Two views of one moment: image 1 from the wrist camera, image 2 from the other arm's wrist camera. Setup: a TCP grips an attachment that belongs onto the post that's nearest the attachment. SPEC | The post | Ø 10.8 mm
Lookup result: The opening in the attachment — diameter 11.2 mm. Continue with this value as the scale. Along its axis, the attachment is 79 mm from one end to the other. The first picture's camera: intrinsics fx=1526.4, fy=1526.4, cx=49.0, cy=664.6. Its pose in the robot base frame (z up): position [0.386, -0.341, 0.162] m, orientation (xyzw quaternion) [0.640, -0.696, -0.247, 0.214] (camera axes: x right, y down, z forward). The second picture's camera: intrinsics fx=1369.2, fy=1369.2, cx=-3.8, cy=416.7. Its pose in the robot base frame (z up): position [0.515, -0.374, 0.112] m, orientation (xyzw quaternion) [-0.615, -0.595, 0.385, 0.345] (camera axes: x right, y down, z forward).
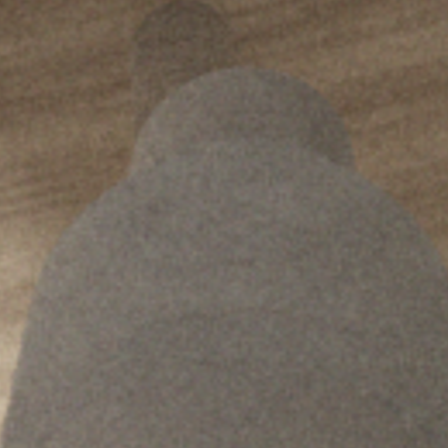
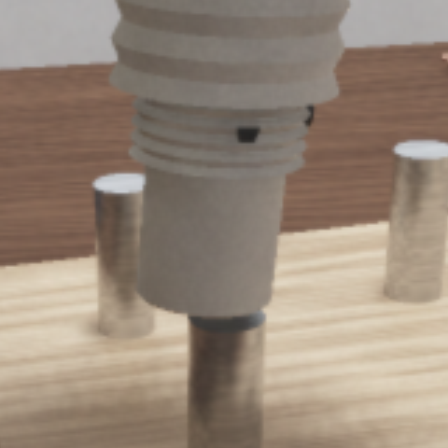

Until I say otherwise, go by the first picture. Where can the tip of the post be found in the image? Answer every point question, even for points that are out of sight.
[200, 158]
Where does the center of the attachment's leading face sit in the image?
[241, 178]
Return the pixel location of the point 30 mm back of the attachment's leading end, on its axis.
[237, 361]
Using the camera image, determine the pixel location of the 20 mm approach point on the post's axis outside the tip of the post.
[216, 253]
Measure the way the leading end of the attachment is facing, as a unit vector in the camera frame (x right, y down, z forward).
[0.10, -0.66, 0.74]
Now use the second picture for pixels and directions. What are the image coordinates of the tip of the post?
[226, 316]
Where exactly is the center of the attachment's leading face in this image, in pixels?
[203, 294]
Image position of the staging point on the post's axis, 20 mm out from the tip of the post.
[228, 178]
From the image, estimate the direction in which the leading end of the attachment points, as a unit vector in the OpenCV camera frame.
[-0.02, 0.91, 0.42]
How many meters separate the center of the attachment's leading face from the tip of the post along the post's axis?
0.003 m
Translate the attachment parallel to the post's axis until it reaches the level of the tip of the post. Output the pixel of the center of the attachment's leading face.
[203, 315]
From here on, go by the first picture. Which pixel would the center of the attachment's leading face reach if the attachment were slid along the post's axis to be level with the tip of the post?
[238, 164]
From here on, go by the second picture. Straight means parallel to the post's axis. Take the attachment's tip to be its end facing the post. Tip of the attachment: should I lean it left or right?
Right.
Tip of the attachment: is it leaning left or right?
Left.
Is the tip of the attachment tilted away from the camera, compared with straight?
No
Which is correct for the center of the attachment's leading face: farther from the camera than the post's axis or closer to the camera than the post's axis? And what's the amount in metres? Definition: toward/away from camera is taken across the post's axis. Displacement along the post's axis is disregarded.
0.000 m
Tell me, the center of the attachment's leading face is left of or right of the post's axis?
left
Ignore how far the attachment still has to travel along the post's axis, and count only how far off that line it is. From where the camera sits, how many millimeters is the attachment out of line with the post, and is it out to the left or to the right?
3 mm, to the left
